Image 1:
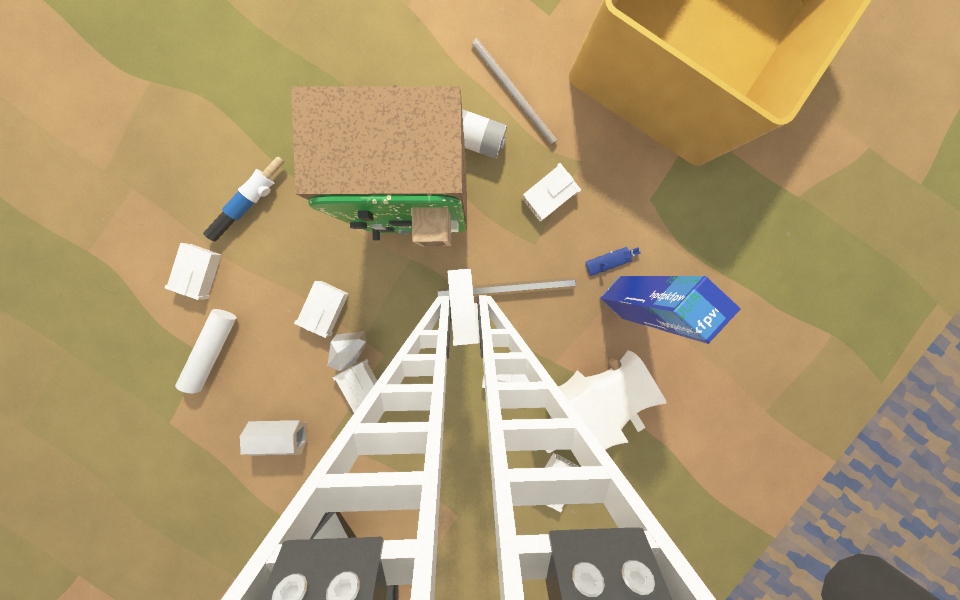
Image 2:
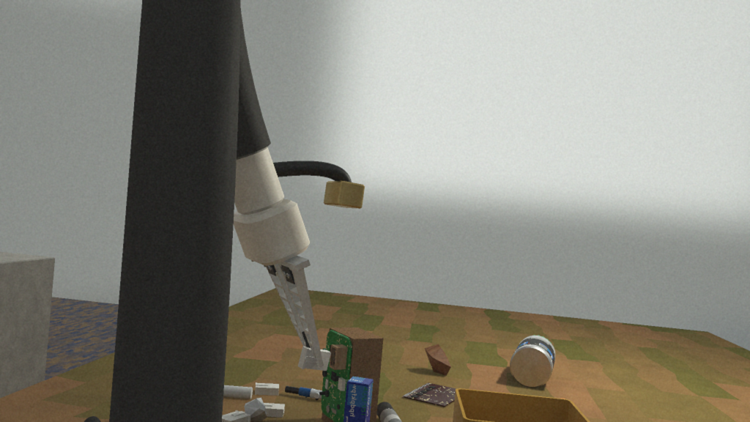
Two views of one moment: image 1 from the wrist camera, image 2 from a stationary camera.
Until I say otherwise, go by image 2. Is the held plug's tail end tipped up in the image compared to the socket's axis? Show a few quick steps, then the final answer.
Leading end at (326, 360)
20 mm back along its center line: (309, 358)
If it were straight, that would be at (307, 361)
The difference has a component of 2.9 px up in the image
At about 1.08 px/mm, that's 2.9 / 1.08 = 2.7 mm
Its tail end leans asin(2.7 / 20) = 8° that way, so its leading end points down in the image
So: Yes

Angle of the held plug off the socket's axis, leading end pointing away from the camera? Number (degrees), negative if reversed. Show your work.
If it were straight, the held plug would be seen about 64° from end-on
It's seen about 57° from end-on
Its tail end leans 64 - 57 = 7° toward the camera, so its leading end points away from the camera
So: 7

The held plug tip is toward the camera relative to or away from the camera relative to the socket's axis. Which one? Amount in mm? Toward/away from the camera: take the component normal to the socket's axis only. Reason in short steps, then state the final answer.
Image 2: leading end at (326, 360), socket at (333, 357)
Image 1: leading end at (459, 273), socket at (433, 243)
Let g be the gap along the axis, d the offset away from image 2's camera, and s the offset downward in image 2
s ≈ 2.9 mm
In image 2 it looks 6.1 mm out along the axis: 0.89 g + 0.45 d = 6.1
In image 1 it looks 10.1 mm across the axis (right is positive): -0.93 d + 0.36 s = 10.1
Solving: g = 11.8 mm, d = -9.7 mm
So: Toward, 9.7 mm
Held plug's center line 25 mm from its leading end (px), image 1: (465, 337)
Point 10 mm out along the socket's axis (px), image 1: (433, 269)
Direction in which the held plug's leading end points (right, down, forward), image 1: [-0.09, -0.99, 0.10]
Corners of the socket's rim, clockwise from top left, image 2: (331, 346), (335, 348), (334, 367), (330, 365)
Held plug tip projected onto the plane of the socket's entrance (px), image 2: (337, 360)
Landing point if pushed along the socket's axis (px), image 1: (459, 243)
